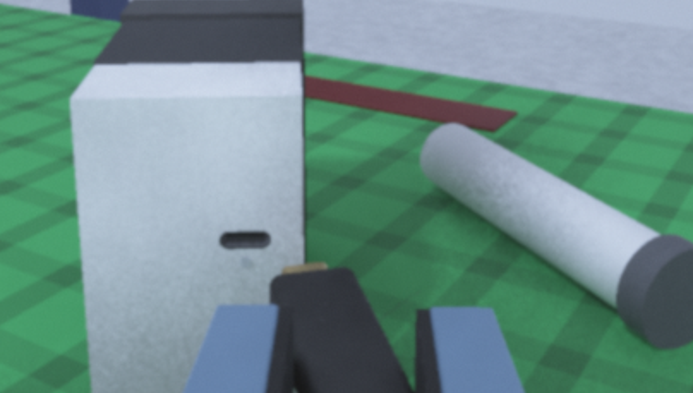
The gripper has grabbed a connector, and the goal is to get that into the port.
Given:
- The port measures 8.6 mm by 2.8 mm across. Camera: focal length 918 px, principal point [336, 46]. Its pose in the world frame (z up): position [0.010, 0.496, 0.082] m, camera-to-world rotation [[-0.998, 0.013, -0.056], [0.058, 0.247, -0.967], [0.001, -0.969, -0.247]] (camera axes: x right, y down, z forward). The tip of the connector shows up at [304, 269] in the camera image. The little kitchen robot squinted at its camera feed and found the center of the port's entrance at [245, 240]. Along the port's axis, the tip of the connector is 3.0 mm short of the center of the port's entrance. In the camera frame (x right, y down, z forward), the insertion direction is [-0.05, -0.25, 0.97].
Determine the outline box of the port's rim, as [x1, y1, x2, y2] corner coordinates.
[221, 232, 269, 247]
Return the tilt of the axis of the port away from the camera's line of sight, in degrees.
26 deg
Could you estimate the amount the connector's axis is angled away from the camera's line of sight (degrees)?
30 deg
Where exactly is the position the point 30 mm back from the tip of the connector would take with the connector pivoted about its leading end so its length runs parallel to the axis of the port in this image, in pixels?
[308, 369]
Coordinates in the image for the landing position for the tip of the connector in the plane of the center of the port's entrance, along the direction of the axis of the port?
[303, 261]
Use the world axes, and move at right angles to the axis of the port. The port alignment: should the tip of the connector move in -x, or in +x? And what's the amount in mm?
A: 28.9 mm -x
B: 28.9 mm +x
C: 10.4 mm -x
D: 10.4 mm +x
D
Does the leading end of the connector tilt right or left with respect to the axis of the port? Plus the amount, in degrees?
left, 10 deg
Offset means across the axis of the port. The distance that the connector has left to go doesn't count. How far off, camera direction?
4.2 mm too far from the camera.
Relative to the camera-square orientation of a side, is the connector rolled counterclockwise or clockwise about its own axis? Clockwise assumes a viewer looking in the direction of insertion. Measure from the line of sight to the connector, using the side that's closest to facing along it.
clockwise
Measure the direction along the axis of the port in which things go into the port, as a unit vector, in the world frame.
[0.00, -1.00, 0.00]
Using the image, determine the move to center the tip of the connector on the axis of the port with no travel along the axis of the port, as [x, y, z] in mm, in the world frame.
[10.4, 0.0, 4.5]
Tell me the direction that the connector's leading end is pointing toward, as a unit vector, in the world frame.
[0.17, -0.99, 0.00]
